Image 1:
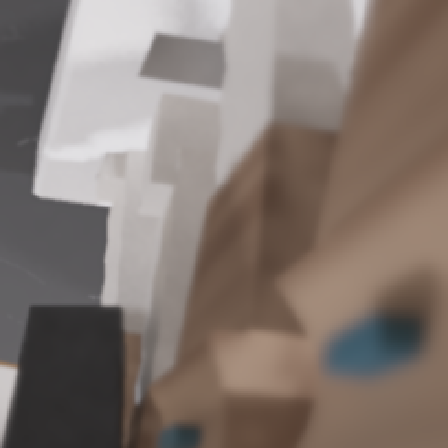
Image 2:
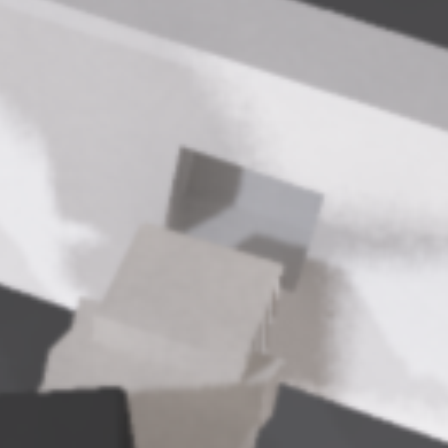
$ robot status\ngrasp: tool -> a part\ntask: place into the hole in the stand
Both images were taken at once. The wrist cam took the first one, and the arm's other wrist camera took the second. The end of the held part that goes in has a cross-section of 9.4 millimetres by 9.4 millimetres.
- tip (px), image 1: [202, 119]
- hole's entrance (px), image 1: [194, 63]
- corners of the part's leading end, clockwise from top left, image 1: [163, 92], [257, 108], [238, 143], [151, 129]
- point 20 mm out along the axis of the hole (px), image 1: [180, 261]
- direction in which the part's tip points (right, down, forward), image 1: [0.12, -0.97, 0.20]
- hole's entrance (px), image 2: [239, 221]
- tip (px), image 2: [205, 292]
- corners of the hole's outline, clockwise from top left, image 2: [180, 145], [325, 194], [294, 293], [159, 246]
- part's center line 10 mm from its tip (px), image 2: [154, 402]
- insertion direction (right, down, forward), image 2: [0.36, -0.78, 0.51]
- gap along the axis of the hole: 5.6 mm
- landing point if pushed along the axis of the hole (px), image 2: [231, 232]
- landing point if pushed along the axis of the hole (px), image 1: [206, 66]

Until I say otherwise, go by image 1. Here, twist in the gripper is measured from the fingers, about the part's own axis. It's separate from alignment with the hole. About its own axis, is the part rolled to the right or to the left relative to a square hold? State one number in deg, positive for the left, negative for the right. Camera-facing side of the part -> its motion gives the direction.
-8

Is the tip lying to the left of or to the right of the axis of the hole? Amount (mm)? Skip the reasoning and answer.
1.1 mm right

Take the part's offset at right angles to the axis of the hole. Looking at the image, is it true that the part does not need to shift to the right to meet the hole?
Yes

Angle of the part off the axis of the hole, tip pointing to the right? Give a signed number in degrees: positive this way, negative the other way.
3

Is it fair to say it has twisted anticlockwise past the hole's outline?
Yes

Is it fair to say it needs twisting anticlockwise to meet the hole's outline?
No
